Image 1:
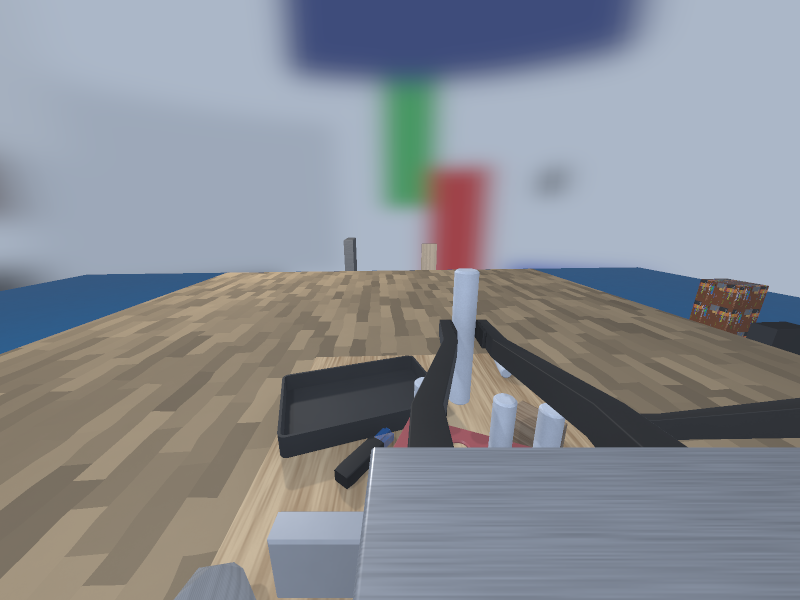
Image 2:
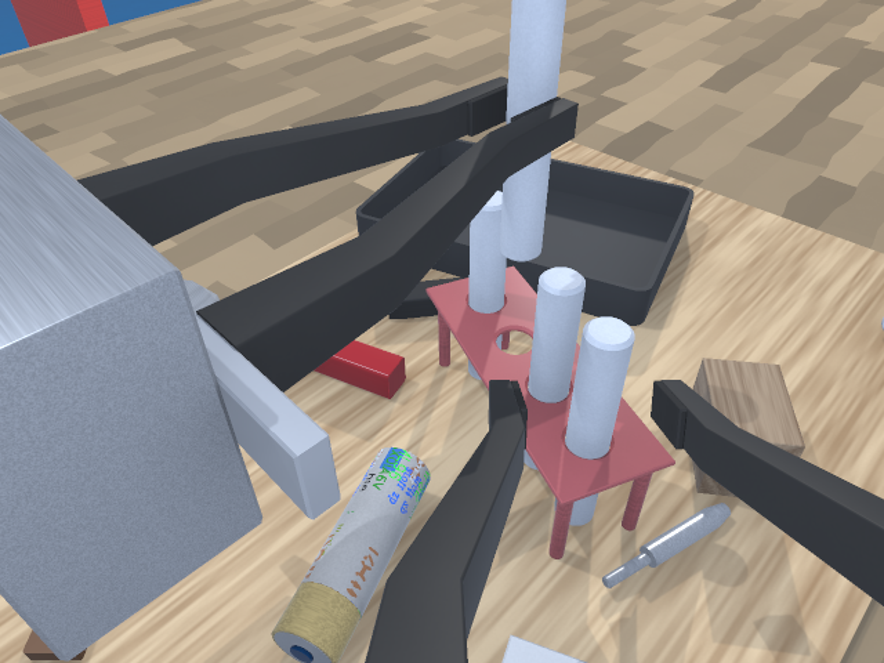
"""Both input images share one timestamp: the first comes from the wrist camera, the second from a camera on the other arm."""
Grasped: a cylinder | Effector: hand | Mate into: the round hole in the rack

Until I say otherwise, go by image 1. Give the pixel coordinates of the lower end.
[458, 399]

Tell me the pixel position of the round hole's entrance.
[459, 448]

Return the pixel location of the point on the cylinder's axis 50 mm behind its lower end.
[463, 327]

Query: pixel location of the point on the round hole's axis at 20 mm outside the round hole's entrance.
[460, 423]

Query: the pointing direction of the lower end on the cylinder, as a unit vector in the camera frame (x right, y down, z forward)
[0.00, 0.96, 0.27]

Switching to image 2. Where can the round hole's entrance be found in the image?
[515, 339]

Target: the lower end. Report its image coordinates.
[520, 251]

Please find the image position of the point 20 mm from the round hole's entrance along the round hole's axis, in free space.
[518, 297]

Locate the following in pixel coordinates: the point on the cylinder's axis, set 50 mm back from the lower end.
[531, 105]

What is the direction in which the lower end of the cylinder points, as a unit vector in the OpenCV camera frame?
[0.02, 0.75, 0.66]

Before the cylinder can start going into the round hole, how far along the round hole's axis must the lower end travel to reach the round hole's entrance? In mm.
37.1 mm

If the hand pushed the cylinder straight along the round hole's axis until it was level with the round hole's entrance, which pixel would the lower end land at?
[514, 335]

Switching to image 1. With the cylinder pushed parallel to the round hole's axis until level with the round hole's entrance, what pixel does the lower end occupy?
[455, 446]

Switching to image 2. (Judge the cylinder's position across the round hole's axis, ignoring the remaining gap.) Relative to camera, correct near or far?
Near

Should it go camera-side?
Yes.

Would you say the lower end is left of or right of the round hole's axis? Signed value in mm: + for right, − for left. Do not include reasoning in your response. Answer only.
-0.6

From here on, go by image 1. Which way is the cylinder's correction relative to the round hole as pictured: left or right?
Right

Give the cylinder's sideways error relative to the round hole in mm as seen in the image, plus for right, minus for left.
-2.3 mm

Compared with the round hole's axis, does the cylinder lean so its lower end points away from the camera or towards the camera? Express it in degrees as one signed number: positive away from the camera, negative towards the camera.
0.0
